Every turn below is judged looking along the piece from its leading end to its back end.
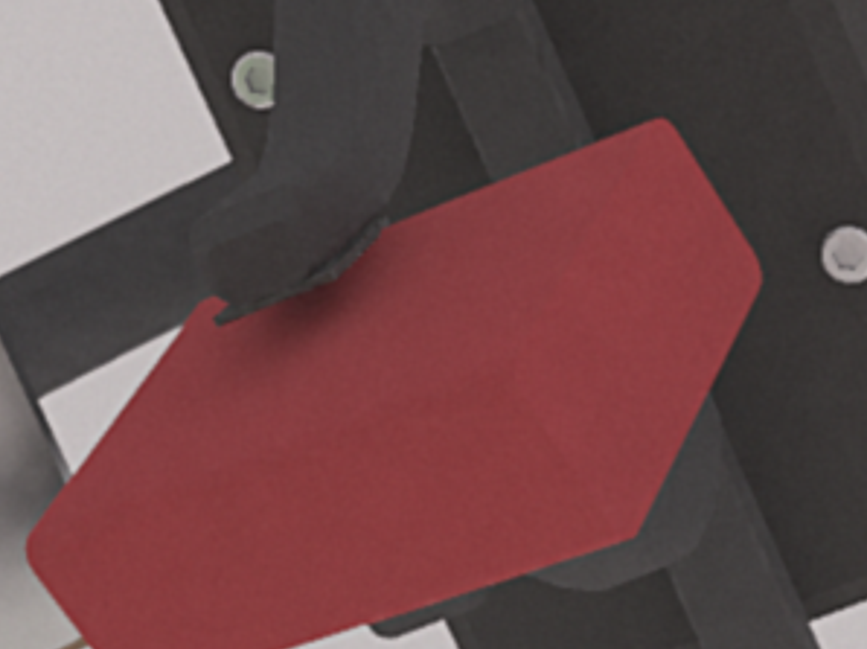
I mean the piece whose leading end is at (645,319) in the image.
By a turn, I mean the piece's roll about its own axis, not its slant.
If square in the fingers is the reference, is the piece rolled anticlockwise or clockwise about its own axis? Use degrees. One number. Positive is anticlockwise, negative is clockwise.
14
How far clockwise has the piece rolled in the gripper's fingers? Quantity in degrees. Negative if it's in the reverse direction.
-14
